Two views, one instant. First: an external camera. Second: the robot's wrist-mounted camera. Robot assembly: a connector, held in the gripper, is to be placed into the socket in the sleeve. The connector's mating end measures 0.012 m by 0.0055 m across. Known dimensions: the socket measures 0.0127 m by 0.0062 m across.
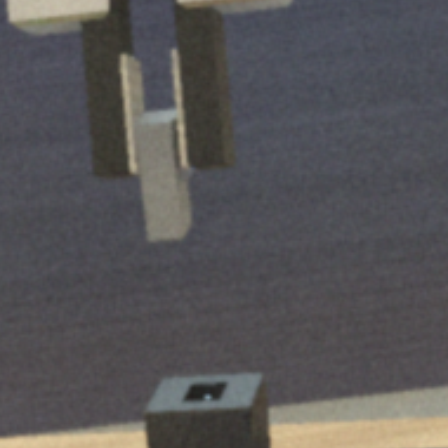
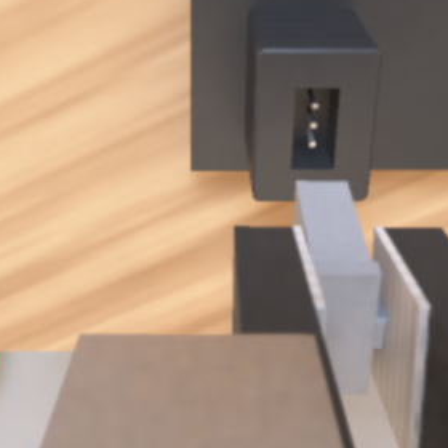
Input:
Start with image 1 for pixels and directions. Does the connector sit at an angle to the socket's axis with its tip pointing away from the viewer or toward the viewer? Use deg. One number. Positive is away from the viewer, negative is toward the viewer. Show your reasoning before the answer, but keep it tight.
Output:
If it were straight, the connector would be seen about 80° from end-on
It's seen about 80° from end-on
Its tail end leans 80 - 80 = 0°
Answer: 0

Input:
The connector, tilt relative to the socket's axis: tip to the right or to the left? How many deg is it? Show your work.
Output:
Tip at (170, 233)
10 mm back along its center line: (163, 172)
If it were straight, that would be at (164, 172)
The difference has a component of 1.5 px to the left
At about 6.37 px/mm, that's 1.5 / 6.37 = 0.2 mm
Its tail end leans asin(0.2 / 10) = 1° that way, so its tip points to the right
Answer: Right, 1 degree

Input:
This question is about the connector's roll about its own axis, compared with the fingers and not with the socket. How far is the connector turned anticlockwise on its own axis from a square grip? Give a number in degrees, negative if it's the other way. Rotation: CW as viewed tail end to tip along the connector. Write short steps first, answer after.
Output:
Across its tip, its midline runs from (153, 235) to (187, 232)
Square in the fingers, that would run from (153, 235) to (187, 232)
So it's rolled about 0°
Answer: 0

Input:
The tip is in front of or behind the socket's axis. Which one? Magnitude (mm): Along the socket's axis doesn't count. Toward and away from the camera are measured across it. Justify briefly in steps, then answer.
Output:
Image 1: tip at (170, 233), socket at (205, 392)
Image 2: tip at (317, 227), socket at (315, 129)
Let g be the gap along the axis, d the offset away from image 1's camera, and s the offset to the right in image 1
s ≈ -3.2 mm
In image 1 it looks 25.7 mm out along the axis: 0.97 g + 0.23 d = 25.7
In image 2 it looks 10.5 mm out along the axis: 0.43 g - 0.88 d + 0.19 s = 10.5
Solving: g = 26.4 mm, d = 0.3 mm
Answer: Behind, 0.3 mm

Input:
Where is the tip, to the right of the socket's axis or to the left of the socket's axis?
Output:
Left

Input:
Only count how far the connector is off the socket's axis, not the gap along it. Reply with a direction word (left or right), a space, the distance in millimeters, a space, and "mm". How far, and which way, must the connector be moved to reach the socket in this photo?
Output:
right 3.2 mm
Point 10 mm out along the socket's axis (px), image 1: (199, 331)
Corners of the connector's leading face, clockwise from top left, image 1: (157, 228), (192, 225), (183, 239), (148, 242)
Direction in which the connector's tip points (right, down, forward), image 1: [0.14, 0.97, 0.17]
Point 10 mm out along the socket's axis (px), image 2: (325, 161)
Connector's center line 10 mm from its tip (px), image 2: (329, 279)
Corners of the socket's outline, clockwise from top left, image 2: (295, 87), (340, 87), (333, 169), (290, 169)
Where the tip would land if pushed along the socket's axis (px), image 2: (292, 130)
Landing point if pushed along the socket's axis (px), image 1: (184, 393)
